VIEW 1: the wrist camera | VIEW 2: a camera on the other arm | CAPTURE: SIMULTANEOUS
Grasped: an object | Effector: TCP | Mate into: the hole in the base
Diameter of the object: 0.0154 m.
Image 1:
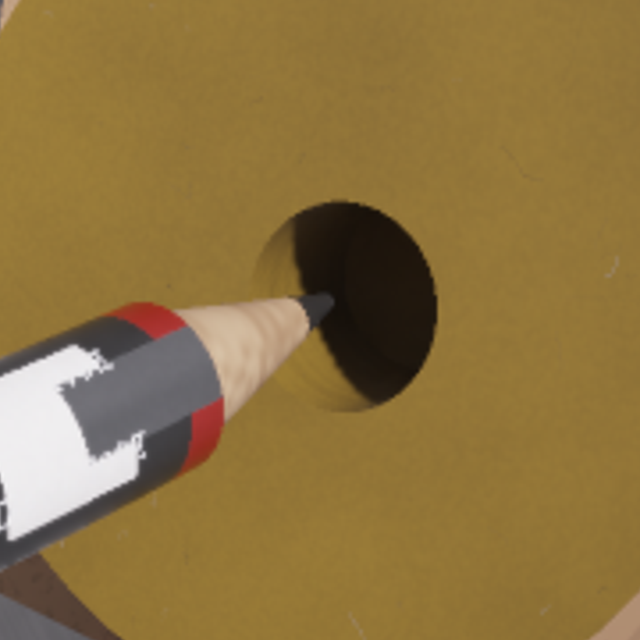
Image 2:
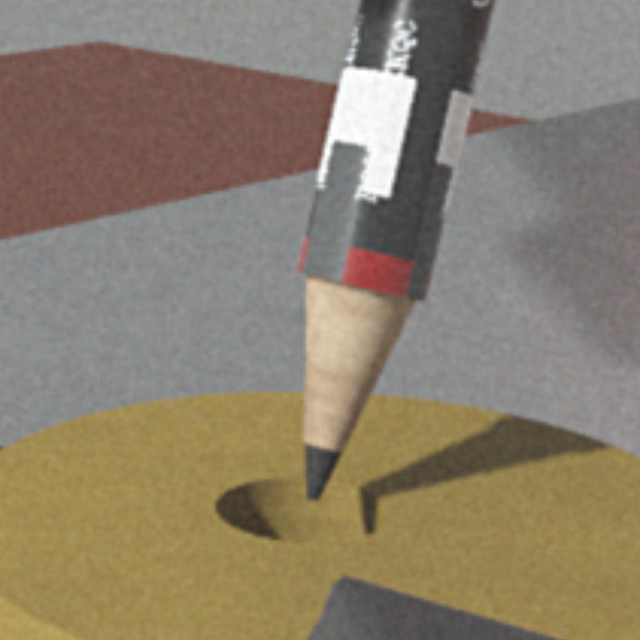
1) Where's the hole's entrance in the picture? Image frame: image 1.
(340, 307)
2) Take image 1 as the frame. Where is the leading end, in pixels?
(327, 301)
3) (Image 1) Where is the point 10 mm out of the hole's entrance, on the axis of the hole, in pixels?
(302, 321)
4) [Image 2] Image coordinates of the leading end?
(312, 499)
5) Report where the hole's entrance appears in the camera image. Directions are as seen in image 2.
(302, 509)
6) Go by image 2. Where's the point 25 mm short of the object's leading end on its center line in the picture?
(360, 291)
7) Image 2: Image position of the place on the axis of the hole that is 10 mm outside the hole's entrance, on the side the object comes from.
(306, 428)
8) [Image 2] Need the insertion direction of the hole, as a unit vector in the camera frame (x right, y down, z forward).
[-0.03, 0.97, 0.22]
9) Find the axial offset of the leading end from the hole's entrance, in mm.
1.4 mm
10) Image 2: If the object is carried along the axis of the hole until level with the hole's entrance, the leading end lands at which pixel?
(311, 511)
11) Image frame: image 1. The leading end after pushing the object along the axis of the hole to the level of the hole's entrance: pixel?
(332, 299)
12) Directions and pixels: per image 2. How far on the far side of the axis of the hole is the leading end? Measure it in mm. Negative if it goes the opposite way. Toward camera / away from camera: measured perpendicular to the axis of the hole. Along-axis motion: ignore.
-0.5
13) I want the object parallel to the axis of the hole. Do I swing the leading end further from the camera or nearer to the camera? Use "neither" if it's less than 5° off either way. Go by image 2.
Further
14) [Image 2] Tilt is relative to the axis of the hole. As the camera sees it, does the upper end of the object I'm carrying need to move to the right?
No
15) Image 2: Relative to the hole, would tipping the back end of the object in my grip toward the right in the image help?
No
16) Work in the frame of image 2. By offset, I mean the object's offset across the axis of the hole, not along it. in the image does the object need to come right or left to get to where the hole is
left
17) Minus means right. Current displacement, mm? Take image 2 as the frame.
-1.1 mm
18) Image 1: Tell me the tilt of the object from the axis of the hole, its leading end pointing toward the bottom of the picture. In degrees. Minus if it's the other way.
-6.0
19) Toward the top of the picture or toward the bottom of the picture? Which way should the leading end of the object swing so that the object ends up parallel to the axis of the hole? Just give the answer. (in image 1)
Down
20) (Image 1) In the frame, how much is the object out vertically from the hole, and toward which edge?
1.0 mm, toward the top edge
